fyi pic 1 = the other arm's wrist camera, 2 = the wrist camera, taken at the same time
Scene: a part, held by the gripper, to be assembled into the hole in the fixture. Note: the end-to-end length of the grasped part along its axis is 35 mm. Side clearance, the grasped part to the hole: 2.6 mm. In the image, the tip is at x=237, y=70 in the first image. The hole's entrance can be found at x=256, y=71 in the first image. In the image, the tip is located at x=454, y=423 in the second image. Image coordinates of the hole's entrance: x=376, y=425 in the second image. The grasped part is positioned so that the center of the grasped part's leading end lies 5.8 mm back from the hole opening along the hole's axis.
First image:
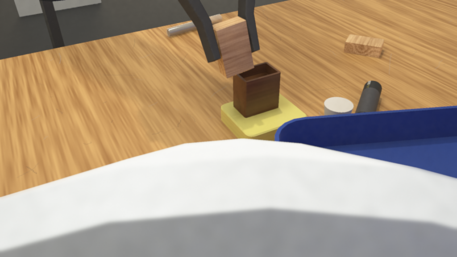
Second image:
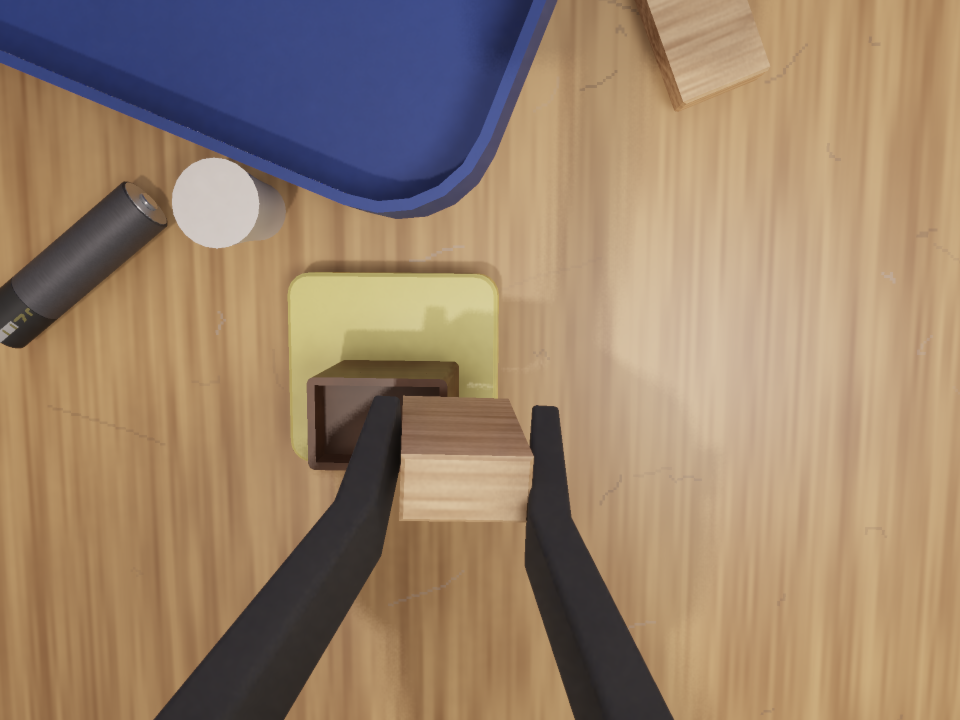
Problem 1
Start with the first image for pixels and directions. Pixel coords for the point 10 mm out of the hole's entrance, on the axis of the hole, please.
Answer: x=256, y=58
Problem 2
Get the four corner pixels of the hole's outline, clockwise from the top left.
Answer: x=235, y=71, x=266, y=63, x=278, y=72, x=246, y=80
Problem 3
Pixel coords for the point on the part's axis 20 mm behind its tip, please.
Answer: x=231, y=43
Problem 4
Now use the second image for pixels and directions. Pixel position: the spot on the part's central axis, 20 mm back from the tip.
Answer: x=460, y=458
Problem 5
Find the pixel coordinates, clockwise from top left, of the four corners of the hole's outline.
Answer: x=314, y=385, x=439, y=387, x=439, y=464, x=315, y=462
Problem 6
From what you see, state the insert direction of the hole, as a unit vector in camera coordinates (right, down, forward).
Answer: [0.06, -0.12, 0.99]
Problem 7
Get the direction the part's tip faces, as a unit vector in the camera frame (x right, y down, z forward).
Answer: [-0.08, -0.23, 0.97]
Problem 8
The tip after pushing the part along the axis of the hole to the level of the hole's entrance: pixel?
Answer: x=457, y=417
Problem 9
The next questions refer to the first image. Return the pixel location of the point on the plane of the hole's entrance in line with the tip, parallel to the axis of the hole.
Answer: x=237, y=78
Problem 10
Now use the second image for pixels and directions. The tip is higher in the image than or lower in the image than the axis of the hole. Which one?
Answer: higher
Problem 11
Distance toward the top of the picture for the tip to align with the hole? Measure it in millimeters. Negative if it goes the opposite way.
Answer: -2
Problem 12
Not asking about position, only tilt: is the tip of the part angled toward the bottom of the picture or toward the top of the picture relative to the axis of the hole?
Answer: up
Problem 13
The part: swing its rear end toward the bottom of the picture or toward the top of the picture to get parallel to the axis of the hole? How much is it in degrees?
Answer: 6° up
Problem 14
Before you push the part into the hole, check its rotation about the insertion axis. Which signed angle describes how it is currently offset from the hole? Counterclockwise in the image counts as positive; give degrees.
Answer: -3°
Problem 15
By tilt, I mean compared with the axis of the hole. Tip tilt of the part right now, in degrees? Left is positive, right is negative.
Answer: +8°
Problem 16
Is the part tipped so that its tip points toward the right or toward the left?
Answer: Its tip points toward the left.
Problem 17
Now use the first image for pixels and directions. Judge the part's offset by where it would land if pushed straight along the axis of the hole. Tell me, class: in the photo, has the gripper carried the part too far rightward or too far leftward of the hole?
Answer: It has carried it too far leftward.
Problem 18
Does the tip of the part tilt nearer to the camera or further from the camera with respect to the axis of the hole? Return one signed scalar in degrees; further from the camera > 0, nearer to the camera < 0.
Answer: -1
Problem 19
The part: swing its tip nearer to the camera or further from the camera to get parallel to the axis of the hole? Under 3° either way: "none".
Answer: none
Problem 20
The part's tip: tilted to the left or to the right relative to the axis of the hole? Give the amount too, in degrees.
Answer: 10° right
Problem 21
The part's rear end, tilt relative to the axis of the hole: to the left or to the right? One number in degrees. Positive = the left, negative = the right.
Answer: +10
